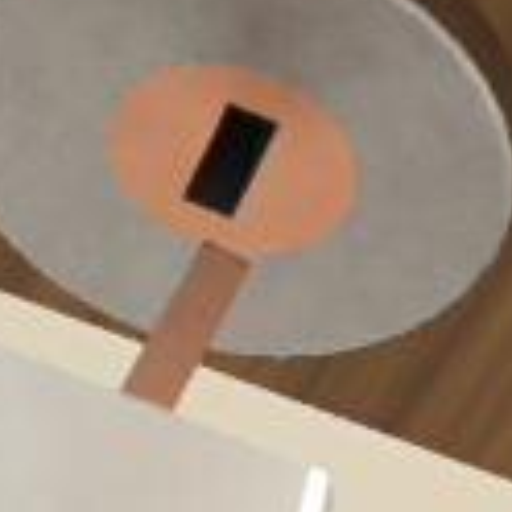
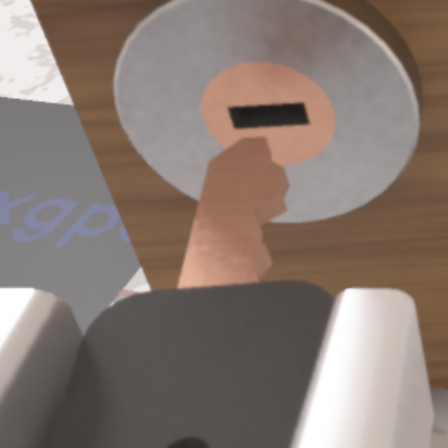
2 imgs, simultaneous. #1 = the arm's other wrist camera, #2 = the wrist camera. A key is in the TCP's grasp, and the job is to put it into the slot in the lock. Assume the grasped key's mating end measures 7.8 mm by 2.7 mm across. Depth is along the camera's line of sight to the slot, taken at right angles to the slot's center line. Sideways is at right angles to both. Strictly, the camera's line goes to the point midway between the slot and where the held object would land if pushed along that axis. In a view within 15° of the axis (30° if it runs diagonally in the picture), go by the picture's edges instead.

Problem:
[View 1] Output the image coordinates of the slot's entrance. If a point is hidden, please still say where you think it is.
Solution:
(230, 161)

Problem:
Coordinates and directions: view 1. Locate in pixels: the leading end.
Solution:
(220, 263)

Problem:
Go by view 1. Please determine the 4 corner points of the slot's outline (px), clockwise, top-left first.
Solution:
(228, 101), (281, 122), (232, 219), (181, 198)

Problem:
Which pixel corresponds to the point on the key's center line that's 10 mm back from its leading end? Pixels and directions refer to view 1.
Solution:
(148, 394)

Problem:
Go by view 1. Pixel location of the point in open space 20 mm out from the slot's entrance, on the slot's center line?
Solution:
(134, 426)

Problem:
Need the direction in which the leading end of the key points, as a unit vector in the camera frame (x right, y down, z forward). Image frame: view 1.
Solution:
[0.14, -0.63, 0.76]

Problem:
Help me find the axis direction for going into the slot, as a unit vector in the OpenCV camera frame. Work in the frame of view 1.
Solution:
[0.02, -0.65, 0.76]

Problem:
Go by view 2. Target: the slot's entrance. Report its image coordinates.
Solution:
(269, 115)

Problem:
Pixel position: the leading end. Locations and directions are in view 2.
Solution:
(257, 146)

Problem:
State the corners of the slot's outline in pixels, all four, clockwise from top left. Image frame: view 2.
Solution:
(226, 106), (304, 101), (310, 124), (234, 129)

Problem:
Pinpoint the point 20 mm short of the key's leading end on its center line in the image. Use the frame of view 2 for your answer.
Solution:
(224, 306)

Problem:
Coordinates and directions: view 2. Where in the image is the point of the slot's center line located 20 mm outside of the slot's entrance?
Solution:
(224, 244)

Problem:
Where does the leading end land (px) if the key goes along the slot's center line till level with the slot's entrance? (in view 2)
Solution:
(271, 105)

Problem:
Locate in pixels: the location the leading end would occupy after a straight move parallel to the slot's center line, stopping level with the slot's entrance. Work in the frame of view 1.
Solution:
(250, 177)

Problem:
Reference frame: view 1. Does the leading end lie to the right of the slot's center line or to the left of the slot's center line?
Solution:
right

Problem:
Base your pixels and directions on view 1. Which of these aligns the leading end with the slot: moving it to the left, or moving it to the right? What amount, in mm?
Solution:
1 mm left

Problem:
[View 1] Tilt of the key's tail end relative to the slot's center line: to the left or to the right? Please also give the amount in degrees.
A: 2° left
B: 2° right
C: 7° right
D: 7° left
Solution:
D

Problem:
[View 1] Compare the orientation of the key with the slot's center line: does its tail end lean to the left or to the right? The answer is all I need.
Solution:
left

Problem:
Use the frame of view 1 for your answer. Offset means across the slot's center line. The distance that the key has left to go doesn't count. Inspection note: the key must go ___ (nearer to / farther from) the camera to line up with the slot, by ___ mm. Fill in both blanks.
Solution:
Nearer to, 1 mm

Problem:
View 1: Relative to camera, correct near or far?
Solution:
Near

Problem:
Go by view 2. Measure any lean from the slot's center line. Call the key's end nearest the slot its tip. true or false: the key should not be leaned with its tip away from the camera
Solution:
false

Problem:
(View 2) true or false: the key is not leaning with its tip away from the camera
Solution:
true
